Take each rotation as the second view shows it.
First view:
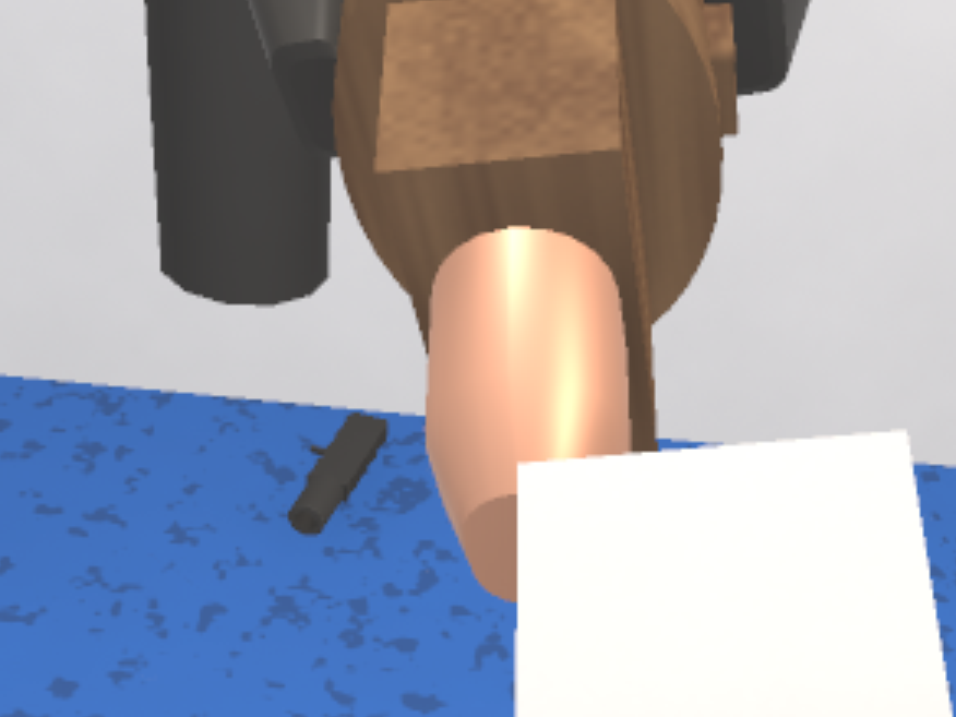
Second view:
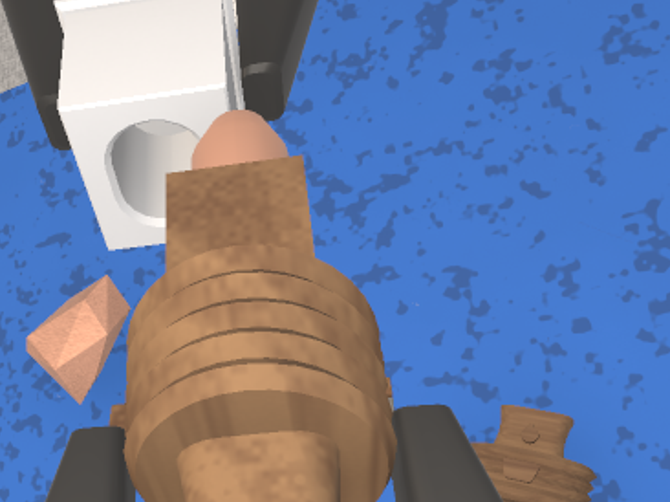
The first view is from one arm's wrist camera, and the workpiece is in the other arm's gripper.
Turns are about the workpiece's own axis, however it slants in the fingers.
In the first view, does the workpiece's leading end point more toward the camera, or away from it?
Toward
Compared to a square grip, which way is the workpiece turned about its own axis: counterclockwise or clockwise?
Counterclockwise
